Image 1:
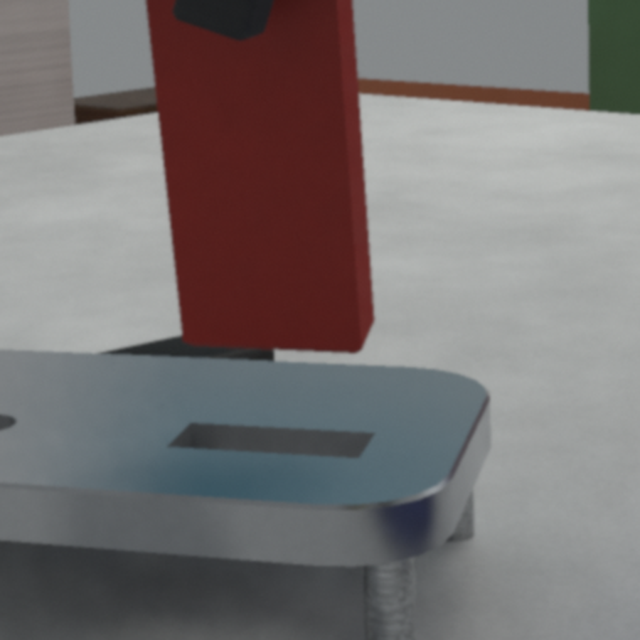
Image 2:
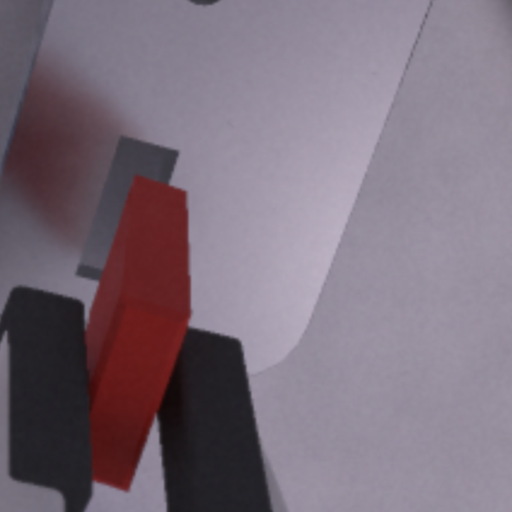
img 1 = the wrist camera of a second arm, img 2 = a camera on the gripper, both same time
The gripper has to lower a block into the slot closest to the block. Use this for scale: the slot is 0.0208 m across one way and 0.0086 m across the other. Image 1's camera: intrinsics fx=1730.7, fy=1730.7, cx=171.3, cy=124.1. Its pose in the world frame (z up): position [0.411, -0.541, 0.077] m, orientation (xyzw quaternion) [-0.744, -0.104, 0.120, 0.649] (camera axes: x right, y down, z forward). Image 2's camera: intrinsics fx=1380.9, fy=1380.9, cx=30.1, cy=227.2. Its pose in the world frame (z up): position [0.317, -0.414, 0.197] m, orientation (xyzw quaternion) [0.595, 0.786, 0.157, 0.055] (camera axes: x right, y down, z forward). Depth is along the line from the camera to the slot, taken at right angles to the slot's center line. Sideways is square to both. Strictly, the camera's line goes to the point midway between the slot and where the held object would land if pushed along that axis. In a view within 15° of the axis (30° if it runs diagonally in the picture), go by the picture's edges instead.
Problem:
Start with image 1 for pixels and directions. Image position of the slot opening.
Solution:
(271, 439)

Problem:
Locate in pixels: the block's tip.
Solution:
(279, 338)

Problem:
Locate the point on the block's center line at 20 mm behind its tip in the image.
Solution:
(263, 162)

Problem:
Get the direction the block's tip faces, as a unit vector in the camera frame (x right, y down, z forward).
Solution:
[0.10, 0.94, 0.32]

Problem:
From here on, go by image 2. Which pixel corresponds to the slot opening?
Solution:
(127, 214)

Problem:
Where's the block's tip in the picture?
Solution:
(138, 249)

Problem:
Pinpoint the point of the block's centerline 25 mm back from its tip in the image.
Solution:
(132, 311)

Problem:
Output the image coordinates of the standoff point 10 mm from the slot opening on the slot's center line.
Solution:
(139, 237)

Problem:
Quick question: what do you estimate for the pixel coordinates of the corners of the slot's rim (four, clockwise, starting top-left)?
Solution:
(120, 135), (180, 151), (133, 290), (75, 275)

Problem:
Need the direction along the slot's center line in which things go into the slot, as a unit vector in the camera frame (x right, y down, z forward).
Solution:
[-0.10, -0.31, 0.94]

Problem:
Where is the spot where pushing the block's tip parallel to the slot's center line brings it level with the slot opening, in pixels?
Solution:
(123, 222)

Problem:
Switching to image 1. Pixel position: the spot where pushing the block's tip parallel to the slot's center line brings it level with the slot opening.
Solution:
(283, 440)

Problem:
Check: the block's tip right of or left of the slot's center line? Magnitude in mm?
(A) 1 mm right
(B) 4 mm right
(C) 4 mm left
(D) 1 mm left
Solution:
A

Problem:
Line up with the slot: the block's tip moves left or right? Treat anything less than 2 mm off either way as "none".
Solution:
none

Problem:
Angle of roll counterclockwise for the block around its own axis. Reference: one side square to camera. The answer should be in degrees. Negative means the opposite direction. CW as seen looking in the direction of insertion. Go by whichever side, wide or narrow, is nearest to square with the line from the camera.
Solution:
-16

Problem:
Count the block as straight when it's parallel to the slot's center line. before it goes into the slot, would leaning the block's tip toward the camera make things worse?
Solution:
no

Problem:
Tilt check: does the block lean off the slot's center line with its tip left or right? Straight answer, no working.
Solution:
right

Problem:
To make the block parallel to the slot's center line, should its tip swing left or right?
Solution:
left

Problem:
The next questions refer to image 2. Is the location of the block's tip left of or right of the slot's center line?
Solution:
left

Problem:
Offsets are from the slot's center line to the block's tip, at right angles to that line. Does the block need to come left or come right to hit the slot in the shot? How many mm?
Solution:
Right, 1 mm
